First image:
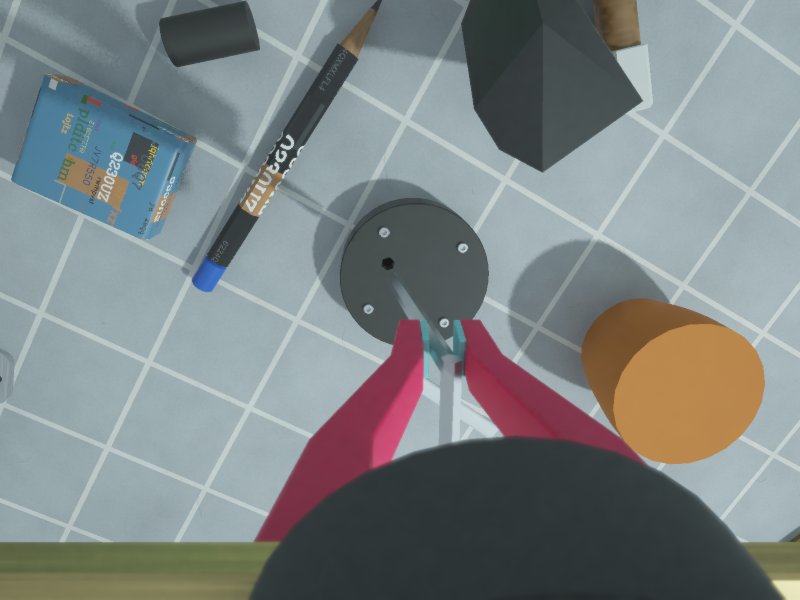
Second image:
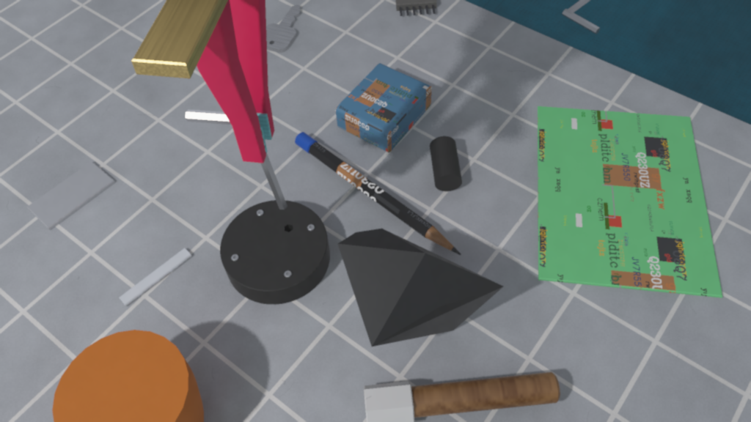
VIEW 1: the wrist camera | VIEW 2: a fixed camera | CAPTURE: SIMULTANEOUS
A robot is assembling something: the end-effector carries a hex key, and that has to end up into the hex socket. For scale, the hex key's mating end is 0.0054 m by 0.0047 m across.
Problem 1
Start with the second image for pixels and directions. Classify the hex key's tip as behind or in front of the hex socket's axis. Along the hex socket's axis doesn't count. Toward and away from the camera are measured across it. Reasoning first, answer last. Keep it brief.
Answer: The second image: tip at (282, 206), hex socket at (288, 228)
The first image: tip at (392, 277), hex socket at (388, 263)
Let g be the gap along the axis, d the offset away from the second image's camera, and s the offset to the right in the second image
s ≈ 0.0 mm
In the second image it looks 12.6 mm out along the axis: 0.57 g + 0.82 d = 12.6
In the first image it looks 0.7 mm across the axis (right is positive): -0.97 d - 0.24 s = 0.7
Solving: g = 23.1 mm, d = -0.7 mm
Answer: in front
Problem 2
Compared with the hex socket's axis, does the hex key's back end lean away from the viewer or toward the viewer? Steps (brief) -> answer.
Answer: Tip at (282, 206)
30 mm back along its center line: (271, 178)
If it were straight, that would be at (274, 172)
The difference has a component of 4.8 px toward the viewer
At about 1.51 px/mm, that's 4.8 / 1.51 = 3.2 mm
Its back end leans asin(3.2 / 30) = 6° that way, so its tip points away from the viewer
Answer: toward
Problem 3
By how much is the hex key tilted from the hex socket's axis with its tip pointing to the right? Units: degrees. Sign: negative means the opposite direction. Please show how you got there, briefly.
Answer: Tip at (282, 206)
30 mm back along its center line: (271, 178)
If it were straight, that would be at (274, 172)
The difference has a component of 3.8 px to the left
At about 1.96 px/mm, that's 3.8 / 1.96 = 1.9 mm
Its back end leans asin(1.9 / 30) = 4° that way, so its tip points to the right
Answer: 4
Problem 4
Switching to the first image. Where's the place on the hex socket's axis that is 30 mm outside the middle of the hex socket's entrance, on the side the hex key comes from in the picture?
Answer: (391, 283)
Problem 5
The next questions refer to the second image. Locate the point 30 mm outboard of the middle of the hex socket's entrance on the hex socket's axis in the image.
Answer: (280, 197)
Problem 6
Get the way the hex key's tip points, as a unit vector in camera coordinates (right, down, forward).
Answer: [0.07, 0.47, 0.88]
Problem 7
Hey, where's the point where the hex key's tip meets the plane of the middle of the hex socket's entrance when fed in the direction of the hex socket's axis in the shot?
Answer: (288, 229)
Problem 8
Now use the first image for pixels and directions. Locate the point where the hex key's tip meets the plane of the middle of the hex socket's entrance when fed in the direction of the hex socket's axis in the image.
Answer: (389, 263)
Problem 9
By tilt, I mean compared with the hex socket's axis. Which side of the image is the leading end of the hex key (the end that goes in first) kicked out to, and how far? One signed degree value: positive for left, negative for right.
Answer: 7°
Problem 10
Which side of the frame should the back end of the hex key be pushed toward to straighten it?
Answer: Left
